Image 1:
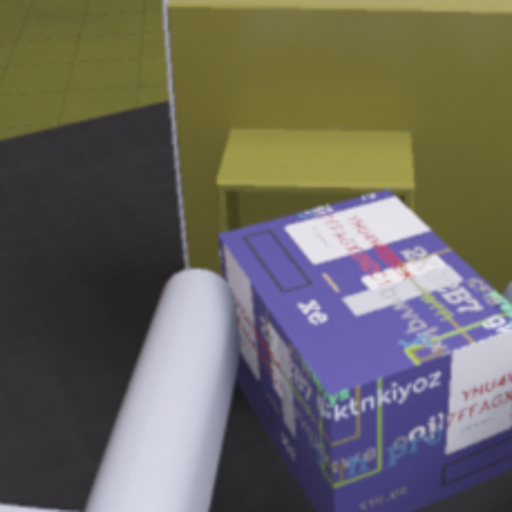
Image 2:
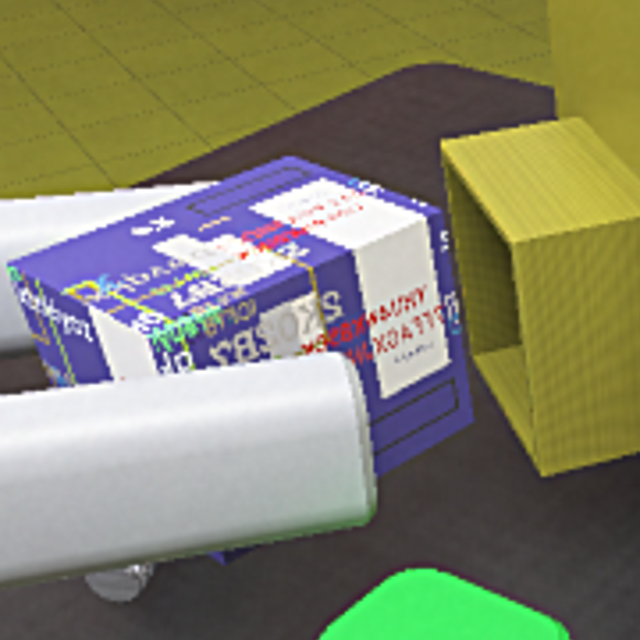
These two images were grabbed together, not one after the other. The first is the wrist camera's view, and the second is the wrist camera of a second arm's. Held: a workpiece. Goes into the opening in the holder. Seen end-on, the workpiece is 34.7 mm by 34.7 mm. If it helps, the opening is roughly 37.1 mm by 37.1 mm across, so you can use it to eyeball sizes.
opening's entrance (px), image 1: x=315, y=265
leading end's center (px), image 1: x=309, y=285
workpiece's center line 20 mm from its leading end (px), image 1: x=354, y=343
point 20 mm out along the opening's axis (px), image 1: x=310, y=324
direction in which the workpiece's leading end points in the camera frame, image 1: [-0.46, -0.36, 0.81]
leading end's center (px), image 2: x=383, y=290
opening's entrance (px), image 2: x=490, y=308
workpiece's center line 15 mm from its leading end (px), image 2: x=306, y=326
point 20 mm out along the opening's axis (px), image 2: x=369, y=335
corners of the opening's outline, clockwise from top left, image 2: x=443, y=156, x=510, y=249, x=536, y=462, x=473, y=356
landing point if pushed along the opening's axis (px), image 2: x=484, y=269
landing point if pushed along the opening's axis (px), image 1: x=313, y=239

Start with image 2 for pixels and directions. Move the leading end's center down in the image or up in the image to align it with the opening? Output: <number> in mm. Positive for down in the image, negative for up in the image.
+6

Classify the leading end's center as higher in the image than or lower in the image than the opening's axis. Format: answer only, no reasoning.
higher

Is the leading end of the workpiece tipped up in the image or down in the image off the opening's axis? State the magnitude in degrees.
11.5° up

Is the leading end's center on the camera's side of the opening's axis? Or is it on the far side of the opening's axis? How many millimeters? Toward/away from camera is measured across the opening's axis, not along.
3 mm to the camera's side

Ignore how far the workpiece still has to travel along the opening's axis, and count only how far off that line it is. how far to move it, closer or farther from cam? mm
farther, 3 mm

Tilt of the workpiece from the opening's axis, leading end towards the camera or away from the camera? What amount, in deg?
25.3° away

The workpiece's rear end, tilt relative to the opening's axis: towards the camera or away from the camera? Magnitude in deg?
25.3° towards
